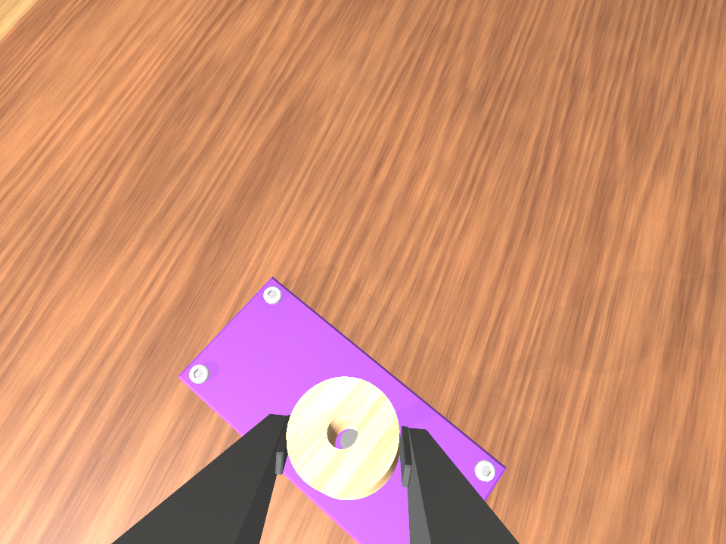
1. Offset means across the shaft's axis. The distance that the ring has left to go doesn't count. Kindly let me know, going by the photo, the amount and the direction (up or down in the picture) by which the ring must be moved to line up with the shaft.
Up, 0.6 mm
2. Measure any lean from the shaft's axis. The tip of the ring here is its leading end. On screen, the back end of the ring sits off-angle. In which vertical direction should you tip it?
Down
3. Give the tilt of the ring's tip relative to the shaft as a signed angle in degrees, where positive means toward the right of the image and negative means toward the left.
+7.0°
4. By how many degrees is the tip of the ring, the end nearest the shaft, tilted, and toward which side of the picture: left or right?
7.0° to the right
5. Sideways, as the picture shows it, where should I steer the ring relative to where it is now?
Further right
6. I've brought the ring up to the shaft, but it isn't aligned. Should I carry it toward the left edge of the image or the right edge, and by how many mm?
The right edge, 0.6 mm
